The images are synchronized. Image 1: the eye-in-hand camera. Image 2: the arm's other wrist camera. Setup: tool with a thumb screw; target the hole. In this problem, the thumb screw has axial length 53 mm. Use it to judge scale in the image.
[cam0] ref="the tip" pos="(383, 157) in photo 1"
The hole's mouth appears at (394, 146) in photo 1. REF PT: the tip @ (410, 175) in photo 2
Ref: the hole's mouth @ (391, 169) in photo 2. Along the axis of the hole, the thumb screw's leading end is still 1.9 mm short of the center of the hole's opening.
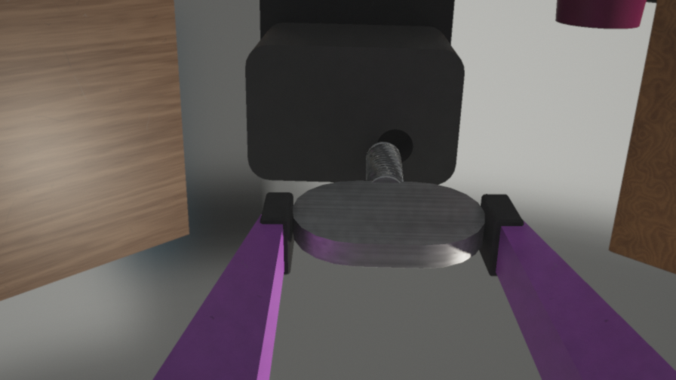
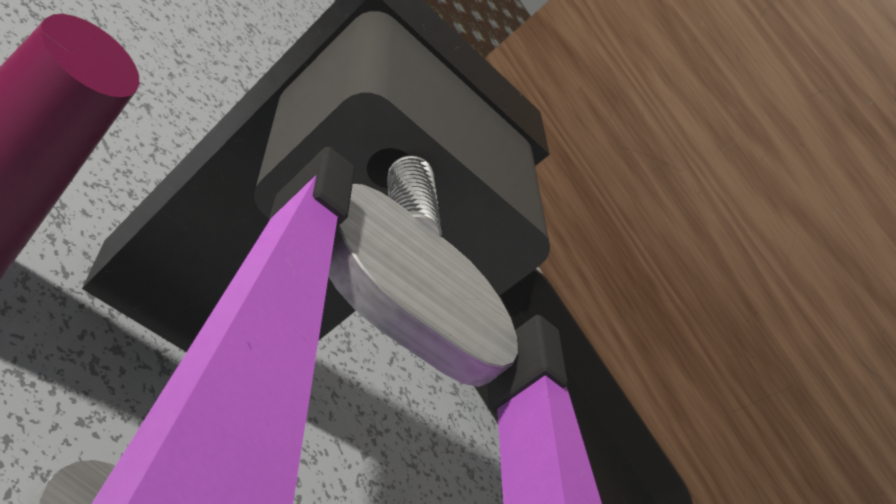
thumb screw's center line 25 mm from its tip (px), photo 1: (385, 196)
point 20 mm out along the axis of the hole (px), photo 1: (398, 171)
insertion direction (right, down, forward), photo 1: [0.04, -0.37, 0.93]
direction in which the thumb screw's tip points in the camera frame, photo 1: [0.04, -0.44, 0.90]
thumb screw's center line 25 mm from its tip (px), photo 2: (416, 242)
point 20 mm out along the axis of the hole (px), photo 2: (388, 224)
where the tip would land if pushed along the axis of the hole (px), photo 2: (410, 170)
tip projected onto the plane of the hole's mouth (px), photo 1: (383, 155)
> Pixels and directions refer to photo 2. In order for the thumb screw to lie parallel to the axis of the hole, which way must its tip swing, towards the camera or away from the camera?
towards
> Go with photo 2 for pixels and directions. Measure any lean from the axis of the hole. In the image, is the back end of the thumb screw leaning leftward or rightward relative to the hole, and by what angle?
Rightward, 3°
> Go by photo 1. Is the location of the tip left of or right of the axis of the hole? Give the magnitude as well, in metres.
0.0036 m left
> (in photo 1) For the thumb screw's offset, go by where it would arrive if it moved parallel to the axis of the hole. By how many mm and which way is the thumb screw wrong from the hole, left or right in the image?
3.6 mm left
